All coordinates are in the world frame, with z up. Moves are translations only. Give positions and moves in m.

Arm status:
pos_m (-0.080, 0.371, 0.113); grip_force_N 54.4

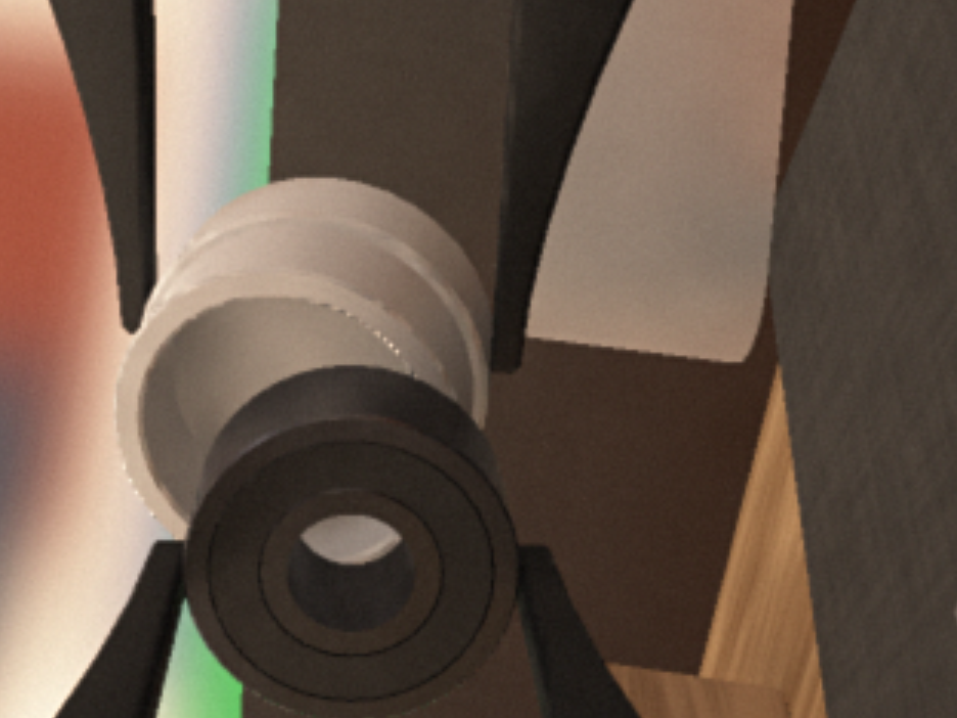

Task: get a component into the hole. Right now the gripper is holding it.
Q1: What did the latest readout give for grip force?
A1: 54.4 N
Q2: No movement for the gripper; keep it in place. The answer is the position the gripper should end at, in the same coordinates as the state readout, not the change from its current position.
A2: (-0.080, 0.371, 0.113)
